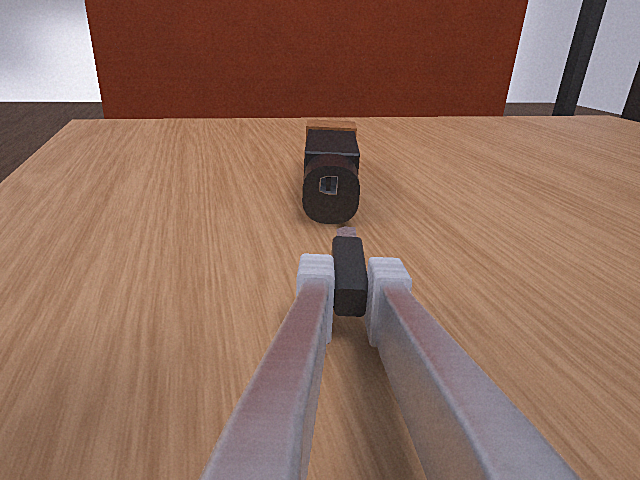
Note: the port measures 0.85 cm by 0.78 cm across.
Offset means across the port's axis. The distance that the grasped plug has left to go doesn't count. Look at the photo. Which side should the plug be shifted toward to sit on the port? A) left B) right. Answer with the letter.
A

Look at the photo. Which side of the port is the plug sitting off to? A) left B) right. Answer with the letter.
B

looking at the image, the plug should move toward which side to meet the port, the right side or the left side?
the left side

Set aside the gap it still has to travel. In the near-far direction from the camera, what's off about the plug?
It's too far from the camera.

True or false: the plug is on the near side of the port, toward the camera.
False

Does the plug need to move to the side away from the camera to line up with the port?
No
